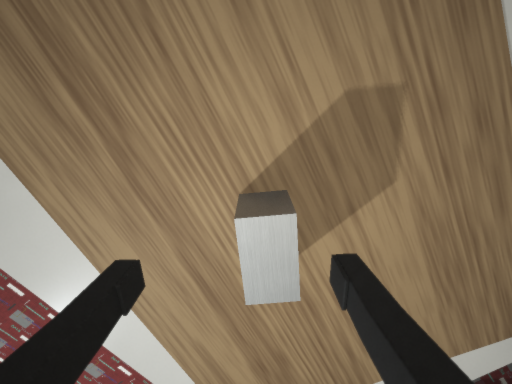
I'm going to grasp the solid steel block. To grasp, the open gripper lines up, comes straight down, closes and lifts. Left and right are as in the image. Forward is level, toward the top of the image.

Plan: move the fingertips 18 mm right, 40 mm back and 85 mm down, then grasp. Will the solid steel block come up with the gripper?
Yes.

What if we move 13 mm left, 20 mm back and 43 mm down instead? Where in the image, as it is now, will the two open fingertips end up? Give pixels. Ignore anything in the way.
(158, 255) and (285, 251)

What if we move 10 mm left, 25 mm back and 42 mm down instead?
(162, 264) and (289, 260)
